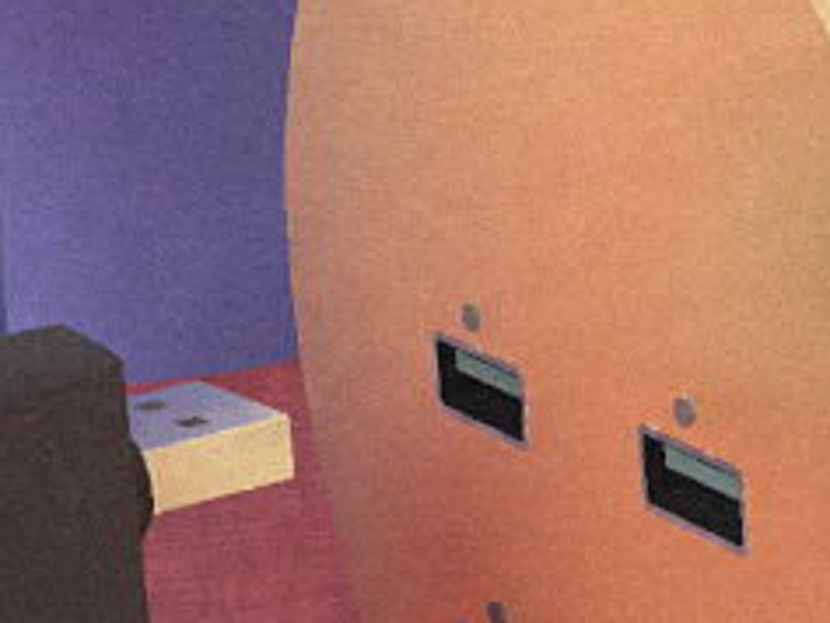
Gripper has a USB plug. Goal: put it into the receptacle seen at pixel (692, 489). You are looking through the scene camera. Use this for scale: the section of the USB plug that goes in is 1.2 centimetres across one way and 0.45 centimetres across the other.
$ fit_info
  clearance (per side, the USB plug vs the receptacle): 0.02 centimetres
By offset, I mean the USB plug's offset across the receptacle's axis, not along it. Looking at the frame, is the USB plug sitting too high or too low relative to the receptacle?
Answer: Too high

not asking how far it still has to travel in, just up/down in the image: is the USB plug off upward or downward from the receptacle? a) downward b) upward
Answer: b

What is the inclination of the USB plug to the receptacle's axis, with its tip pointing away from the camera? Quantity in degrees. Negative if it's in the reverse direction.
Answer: 5

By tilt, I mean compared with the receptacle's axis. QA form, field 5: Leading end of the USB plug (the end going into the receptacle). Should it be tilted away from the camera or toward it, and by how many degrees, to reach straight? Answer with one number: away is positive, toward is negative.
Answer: -5°

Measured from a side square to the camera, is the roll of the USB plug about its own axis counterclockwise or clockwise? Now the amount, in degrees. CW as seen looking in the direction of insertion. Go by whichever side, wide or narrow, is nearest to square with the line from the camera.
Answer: 19° clockwise

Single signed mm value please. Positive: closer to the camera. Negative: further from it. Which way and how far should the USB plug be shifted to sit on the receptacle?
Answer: 25.3

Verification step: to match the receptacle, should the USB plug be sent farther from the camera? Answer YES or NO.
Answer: NO
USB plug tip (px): (247, 427)
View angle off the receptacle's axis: 63°
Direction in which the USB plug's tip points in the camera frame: [0.87, -0.19, 0.46]
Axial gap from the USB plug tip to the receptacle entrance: 18.4 mm
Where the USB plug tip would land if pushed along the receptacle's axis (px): (489, 373)
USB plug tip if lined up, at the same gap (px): (437, 550)
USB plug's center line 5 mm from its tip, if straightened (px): (180, 443)
